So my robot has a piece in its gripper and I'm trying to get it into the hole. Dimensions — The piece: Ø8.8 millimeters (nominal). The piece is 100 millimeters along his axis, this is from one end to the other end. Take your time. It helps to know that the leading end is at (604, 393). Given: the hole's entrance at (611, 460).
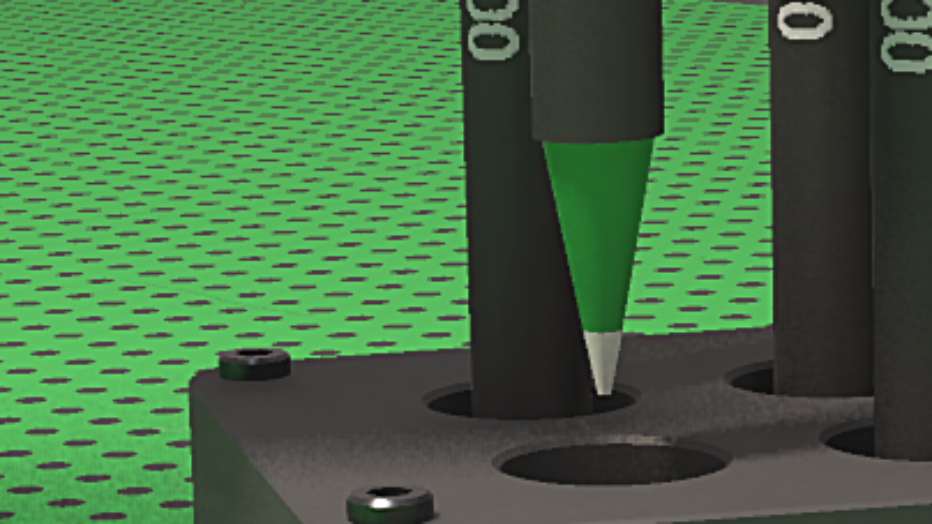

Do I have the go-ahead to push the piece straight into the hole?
Yes. It's lined up and straight, so push it straight in.

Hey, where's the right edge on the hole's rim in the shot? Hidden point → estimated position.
(725, 458)

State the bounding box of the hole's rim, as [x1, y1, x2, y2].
[499, 436, 725, 484]

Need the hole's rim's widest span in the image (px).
226 px

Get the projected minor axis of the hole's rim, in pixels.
47 px

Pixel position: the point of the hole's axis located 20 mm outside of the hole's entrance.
(604, 171)

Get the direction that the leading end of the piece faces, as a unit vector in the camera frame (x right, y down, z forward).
[0.06, 0.98, 0.18]
